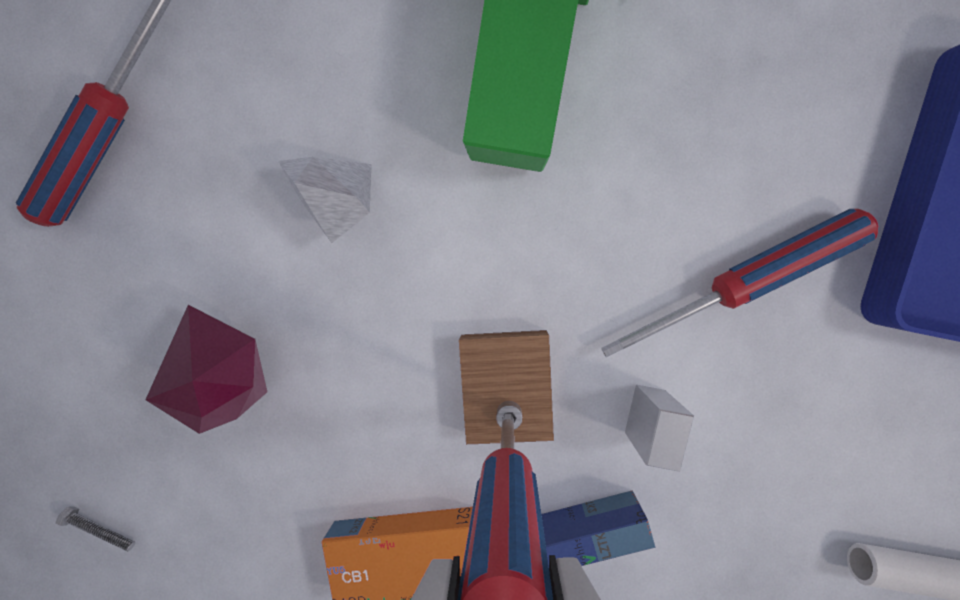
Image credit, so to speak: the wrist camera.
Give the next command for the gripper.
Tilt the grasped driver's rear end 5° away from the camera, pivoting on its tip. Roll it 2° counterclockwise, as seen from its rear end. Shift the grasped driver 0.07 cm right. Then guide it straight in.

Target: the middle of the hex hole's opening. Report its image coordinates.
(509, 418)

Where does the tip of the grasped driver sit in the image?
(507, 418)

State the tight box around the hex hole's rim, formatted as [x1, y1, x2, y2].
[503, 412, 515, 424]

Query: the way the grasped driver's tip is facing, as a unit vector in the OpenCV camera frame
[0.04, -0.04, 1.00]

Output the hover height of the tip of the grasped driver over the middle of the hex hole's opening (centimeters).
0.03

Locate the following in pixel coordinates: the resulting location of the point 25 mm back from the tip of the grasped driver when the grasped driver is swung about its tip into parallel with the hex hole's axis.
(508, 439)

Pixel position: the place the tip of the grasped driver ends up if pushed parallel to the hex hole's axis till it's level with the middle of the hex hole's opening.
(507, 418)
